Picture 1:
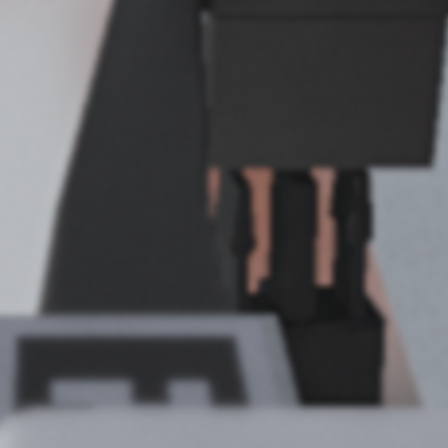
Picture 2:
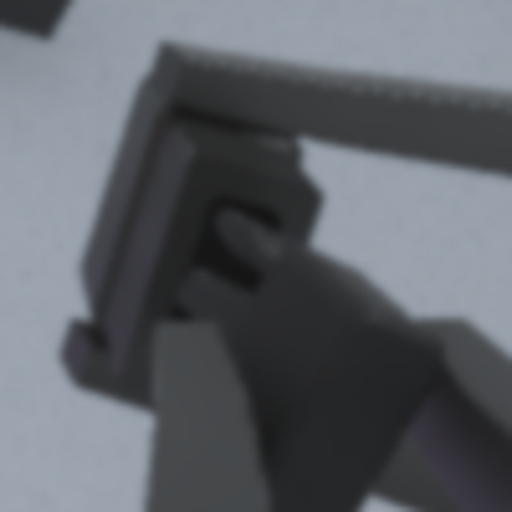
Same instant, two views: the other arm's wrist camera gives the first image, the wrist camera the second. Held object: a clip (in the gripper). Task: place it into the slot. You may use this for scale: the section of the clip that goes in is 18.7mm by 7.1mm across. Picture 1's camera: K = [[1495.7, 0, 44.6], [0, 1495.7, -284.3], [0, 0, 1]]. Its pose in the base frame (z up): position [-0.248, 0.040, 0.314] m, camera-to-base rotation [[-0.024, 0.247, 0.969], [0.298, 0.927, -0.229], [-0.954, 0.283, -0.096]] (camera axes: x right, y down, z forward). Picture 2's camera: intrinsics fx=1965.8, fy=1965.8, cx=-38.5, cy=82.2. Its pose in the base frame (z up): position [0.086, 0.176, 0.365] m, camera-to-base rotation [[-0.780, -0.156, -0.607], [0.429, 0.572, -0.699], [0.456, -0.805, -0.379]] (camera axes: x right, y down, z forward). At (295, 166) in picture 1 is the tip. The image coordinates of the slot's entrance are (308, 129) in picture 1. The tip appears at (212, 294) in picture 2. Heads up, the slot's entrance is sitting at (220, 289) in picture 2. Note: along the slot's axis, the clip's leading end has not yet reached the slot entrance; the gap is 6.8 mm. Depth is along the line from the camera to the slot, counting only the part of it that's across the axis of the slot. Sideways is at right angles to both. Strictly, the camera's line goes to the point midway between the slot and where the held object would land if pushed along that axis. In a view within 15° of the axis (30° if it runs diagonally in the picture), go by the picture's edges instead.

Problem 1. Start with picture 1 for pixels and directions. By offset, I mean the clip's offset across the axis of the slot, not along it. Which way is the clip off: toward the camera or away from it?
Away from the camera, 1.9 mm.
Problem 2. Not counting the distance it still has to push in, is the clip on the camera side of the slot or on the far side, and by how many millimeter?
On the far side, 1.9 mm.
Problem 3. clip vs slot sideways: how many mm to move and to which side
1.2 mm, right
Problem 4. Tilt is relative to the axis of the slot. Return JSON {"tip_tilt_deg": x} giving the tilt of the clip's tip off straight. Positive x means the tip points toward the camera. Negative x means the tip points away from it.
{"tip_tilt_deg": -10}
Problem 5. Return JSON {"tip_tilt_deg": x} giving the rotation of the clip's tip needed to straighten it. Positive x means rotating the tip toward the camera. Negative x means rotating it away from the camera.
{"tip_tilt_deg": 10}
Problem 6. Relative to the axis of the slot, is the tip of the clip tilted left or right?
Left
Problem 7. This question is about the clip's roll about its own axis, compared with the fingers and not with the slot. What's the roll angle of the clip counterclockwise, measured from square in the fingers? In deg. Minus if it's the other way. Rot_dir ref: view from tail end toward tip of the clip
-29
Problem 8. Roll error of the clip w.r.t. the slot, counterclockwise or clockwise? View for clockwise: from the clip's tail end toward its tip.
Clockwise
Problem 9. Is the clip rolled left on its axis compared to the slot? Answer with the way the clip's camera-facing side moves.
No
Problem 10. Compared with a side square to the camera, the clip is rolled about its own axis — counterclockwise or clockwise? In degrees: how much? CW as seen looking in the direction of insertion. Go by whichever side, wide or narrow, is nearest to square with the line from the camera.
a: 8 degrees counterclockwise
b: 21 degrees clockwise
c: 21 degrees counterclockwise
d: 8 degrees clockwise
b
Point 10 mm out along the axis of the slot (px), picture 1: (303, 199)
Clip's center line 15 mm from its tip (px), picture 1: (291, 280)
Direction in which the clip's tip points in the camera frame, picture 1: [0.00, -0.98, -0.17]
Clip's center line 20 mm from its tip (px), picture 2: (276, 364)
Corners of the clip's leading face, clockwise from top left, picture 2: (222, 209), (280, 237), (202, 378), (144, 352)
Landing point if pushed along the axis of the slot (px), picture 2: (204, 276)
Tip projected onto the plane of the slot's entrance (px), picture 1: (298, 119)
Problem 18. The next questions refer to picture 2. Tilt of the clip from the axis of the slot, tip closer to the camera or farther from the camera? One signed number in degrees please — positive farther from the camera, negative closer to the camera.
-7
